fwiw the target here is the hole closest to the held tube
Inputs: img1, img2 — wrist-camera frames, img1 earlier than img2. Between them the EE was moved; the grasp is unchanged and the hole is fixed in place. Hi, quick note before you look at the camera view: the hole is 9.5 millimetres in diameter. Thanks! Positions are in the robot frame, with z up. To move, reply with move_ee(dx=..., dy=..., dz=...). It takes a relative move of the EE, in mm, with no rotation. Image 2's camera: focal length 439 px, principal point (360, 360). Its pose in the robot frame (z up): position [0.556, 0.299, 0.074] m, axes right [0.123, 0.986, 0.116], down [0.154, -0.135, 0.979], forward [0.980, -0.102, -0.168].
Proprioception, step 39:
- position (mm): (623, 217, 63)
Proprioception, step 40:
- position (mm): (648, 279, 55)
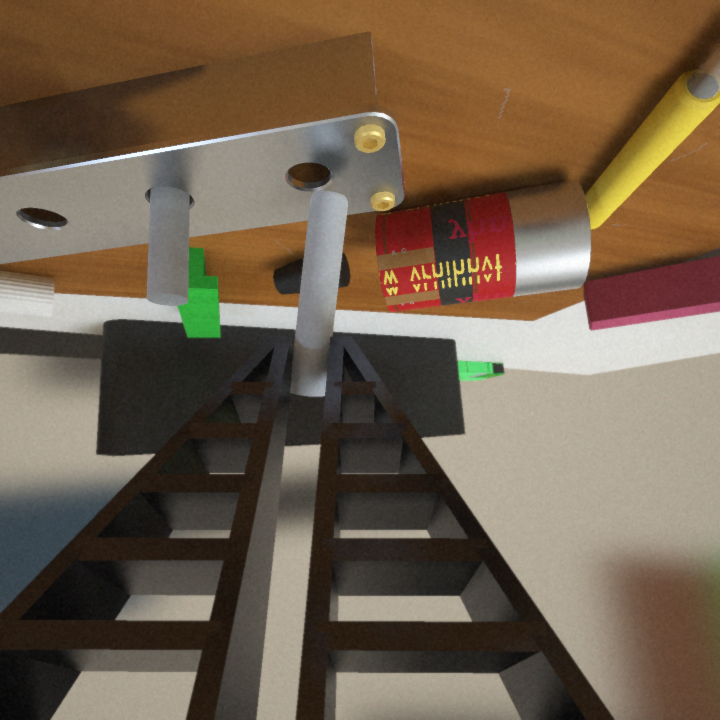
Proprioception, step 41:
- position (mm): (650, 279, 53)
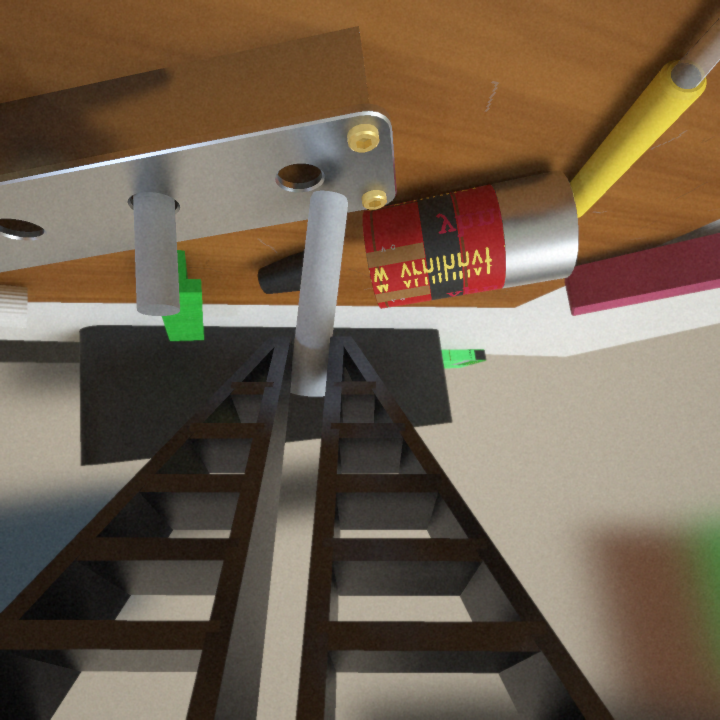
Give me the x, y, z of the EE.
(650, 279, 53)

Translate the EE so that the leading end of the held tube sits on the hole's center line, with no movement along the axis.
move_ee(dx=-4, dy=-5, dz=0)
